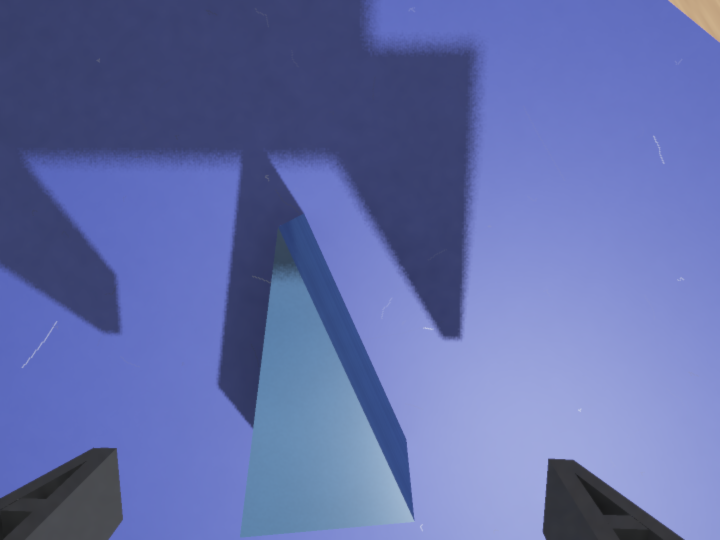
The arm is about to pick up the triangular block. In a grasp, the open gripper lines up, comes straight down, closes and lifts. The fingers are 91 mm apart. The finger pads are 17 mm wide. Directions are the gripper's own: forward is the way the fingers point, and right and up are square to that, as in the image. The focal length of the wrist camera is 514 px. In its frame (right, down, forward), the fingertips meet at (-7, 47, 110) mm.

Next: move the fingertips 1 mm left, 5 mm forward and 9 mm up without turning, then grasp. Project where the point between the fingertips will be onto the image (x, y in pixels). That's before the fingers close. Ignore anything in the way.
(328, 441)

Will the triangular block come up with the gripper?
No.

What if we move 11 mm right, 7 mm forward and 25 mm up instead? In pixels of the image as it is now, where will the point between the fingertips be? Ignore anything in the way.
(381, 367)
